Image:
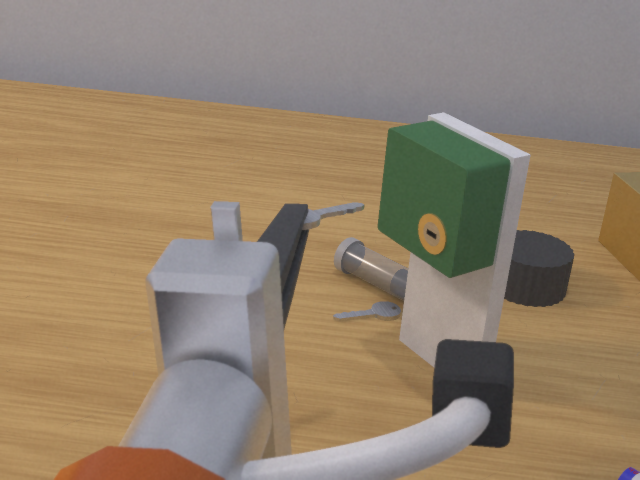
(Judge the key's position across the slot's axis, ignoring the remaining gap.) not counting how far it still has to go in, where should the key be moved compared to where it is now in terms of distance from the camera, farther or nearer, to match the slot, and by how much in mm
farther, 12.9 mm
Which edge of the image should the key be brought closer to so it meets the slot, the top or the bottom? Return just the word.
bottom
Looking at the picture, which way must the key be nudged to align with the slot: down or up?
Down
